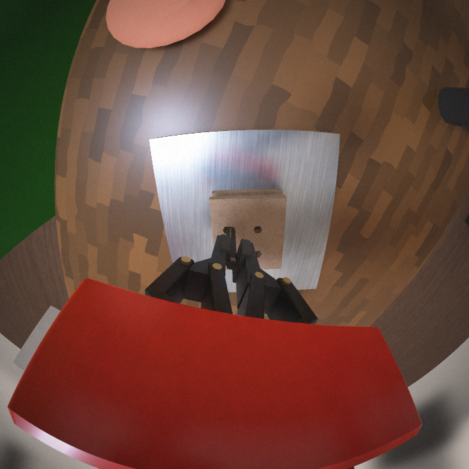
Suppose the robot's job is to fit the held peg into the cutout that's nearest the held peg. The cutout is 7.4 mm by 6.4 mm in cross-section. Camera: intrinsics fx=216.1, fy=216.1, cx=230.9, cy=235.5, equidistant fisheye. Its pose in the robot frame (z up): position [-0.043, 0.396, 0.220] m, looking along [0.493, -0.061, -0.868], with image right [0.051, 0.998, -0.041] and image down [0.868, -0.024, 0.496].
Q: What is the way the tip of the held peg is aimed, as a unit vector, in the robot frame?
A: [0.04, -0.05, -1.00]
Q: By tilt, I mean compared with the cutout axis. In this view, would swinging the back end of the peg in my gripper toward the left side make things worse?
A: No
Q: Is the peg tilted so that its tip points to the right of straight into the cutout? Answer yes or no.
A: no
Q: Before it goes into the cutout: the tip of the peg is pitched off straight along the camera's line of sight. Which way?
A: Away from the lens
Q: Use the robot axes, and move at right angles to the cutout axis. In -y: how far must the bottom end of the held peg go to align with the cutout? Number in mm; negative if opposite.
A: +3
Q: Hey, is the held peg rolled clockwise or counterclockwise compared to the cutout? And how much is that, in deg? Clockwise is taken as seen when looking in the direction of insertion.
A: Can't tell exactly from this view: probably between 29.0° clockwise and 2.0° counterclockwise. I'd look again from closer, or from another side.
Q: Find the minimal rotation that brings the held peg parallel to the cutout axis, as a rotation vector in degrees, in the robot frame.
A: [3, 2, 0]
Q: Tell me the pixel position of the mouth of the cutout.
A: (227, 230)
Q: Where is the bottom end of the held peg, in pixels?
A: (231, 230)
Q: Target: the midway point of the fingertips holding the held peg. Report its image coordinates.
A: (231, 251)
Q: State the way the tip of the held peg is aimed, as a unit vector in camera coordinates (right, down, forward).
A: [-0.01, -0.46, 0.89]
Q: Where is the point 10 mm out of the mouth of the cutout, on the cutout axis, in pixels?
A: (226, 236)
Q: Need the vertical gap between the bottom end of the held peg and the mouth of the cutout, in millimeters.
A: 2
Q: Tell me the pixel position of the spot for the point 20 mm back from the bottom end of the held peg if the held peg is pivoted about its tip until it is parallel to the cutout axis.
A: (229, 243)
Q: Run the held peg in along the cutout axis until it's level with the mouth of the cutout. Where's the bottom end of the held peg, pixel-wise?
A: (231, 229)
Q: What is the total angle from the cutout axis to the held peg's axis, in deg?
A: 3.6
